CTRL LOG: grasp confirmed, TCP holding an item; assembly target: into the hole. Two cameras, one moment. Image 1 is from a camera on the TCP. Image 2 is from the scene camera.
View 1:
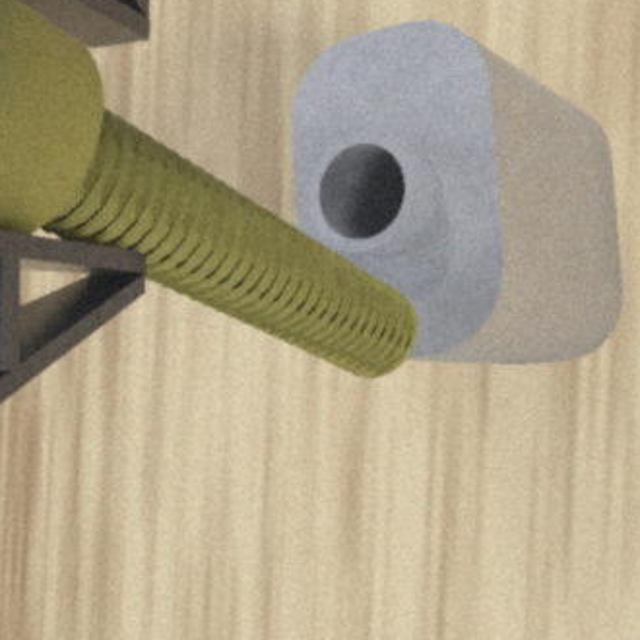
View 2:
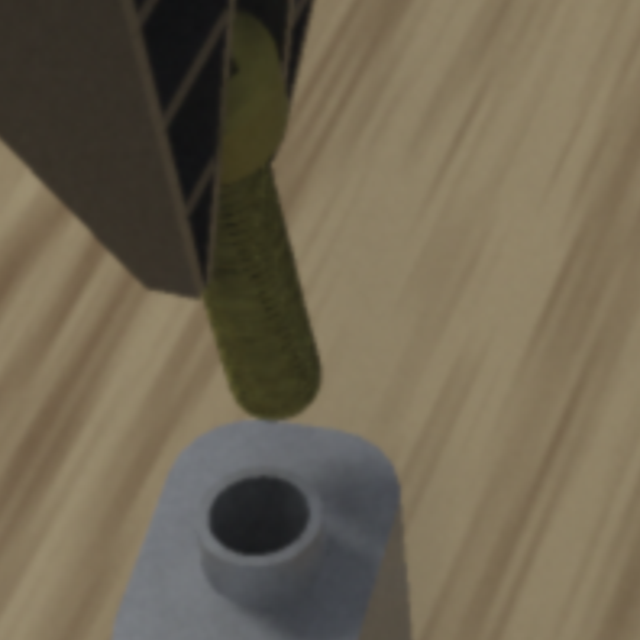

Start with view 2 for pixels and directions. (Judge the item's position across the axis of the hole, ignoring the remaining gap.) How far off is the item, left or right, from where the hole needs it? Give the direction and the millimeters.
3.5 mm right
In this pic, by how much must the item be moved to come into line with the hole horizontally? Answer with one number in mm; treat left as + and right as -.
+3.5 mm
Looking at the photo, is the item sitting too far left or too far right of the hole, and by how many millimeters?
Too far right, 3.5 mm
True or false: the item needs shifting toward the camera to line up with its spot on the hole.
True
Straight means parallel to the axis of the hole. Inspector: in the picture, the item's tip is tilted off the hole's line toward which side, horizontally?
Right
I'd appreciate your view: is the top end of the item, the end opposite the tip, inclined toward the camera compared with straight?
Yes
